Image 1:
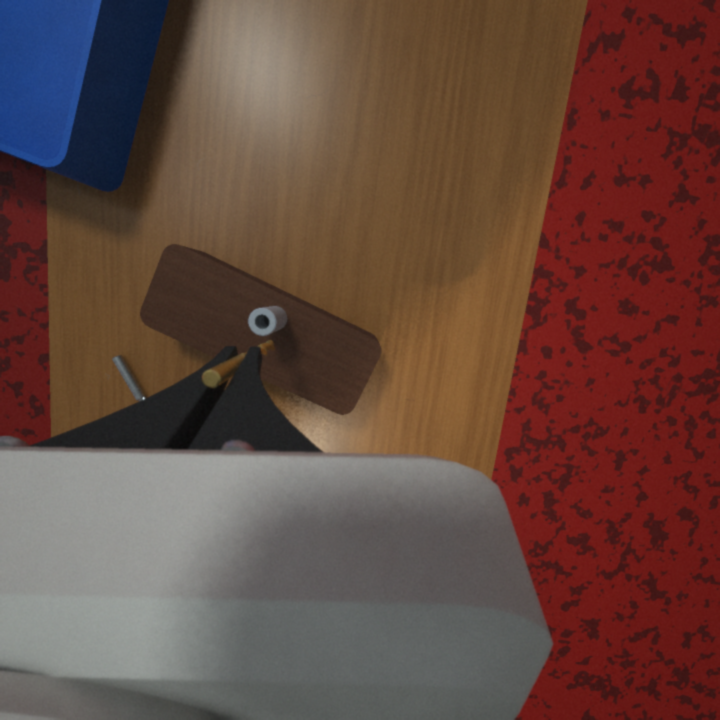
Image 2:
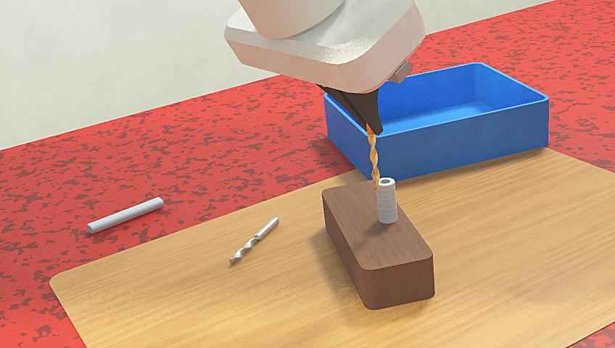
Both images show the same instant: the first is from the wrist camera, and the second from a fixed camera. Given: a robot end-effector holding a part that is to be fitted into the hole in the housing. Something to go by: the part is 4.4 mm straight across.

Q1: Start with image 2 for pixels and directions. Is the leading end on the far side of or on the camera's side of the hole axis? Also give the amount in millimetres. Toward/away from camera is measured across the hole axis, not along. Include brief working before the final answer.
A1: Image 2: leading end at (377,188), hole at (385,181)
Image 1: leading end at (271,345), hole at (262,322)
Let g be the gap along the axis, d the offset away from image 2's camera, and s the offset to the right in image 2
s ≈ -4.7 mm
In image 2 it looks -3.3 mm out along the axis: 0.9 g + 0.43 d = -3.3
In image 1 it looks 9.5 mm across the axis (down is positive): -0.84 d - 0.55 s = 9.5
Solving: g = 0.3 mm, d = -8.2 mm
Answer: camera's side, 8.2 mm
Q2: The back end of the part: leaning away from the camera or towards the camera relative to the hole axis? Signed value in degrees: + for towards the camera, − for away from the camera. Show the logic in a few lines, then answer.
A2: Leading end at (377,188)
30 mm back along its center line: (371,137)
If it were straight, that would be at (372,137)
The difference has a component of 0.4 px away from the camera
At about 0.7 px/mm, that's 0.4 / 0.7 = 0.6 mm
Its back end leans asin(0.6 / 30) = 1° that way, so its leading end points towards the camera
Answer: -1
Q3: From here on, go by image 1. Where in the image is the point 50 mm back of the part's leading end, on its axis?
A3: (222,372)
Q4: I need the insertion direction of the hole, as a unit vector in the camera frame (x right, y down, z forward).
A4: [-0.01, -0.17, 0.98]
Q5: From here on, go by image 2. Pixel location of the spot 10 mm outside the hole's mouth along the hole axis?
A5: (383,164)
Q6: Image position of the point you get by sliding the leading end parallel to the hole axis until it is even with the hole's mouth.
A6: (377,188)
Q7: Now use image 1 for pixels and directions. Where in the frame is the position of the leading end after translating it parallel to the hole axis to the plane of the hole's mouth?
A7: (271,345)
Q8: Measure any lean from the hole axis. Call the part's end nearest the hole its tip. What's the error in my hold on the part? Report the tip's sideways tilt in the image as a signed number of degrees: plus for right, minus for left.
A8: 2°
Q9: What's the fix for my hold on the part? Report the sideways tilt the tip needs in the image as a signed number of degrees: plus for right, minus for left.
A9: -2°
